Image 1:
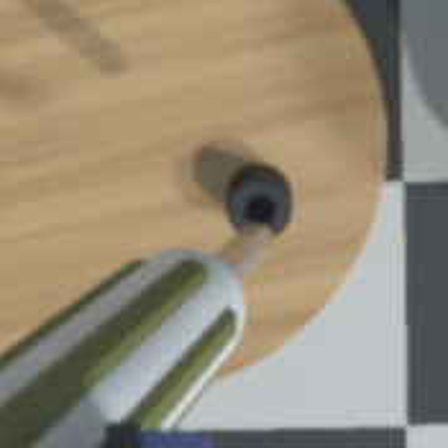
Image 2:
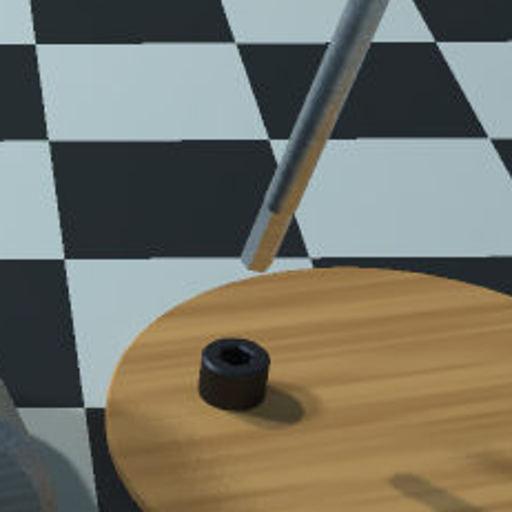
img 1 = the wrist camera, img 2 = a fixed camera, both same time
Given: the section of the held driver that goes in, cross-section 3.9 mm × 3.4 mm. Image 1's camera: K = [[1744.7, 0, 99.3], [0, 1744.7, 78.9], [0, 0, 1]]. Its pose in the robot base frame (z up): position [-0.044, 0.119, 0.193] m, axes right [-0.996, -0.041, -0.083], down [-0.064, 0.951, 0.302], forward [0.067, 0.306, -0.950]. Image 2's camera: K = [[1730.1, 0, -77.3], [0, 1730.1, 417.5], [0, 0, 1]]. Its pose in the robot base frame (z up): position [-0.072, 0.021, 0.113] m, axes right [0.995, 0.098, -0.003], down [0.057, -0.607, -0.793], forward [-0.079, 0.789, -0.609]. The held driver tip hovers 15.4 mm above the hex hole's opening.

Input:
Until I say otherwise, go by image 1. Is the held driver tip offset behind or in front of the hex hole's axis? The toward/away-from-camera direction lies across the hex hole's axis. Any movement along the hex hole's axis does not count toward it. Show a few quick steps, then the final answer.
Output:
Image 1: leading end at [257, 238], hex hole at [259, 210]
Image 2: leading end at [255, 262], hex hole at [236, 355]
Let g be the gap along the axis, d the offset away from image 1's camera, and s the offset to the right in image 1
s ≈ -0.3 mm
In image 1 it looks 3.3 mm out along the axis: 0.37 g + 0.93 d = 3.3
In image 2 it looks 11.2 mm out along the axis: 0.82 g + 0.56 d - 0.11 s = 11.2
Solving: g = 15.4 mm, d = -2.6 mm
Answer: in front
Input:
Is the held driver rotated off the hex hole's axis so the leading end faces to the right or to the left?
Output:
right
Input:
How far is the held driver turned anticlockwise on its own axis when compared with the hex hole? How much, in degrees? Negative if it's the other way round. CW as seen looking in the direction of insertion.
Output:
-18
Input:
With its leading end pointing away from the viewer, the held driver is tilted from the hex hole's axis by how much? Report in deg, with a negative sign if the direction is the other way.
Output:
+14
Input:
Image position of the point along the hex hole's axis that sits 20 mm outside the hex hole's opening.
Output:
[259, 274]
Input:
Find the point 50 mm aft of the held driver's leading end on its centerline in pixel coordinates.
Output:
[173, 318]
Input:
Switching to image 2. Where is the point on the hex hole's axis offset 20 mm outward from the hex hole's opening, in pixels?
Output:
[254, 218]
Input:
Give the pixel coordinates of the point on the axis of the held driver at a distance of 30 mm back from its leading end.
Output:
[338, 70]
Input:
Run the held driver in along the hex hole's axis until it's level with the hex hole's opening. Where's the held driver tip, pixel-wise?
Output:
[241, 367]
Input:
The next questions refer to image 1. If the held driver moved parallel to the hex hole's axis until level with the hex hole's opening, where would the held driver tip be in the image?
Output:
[257, 190]
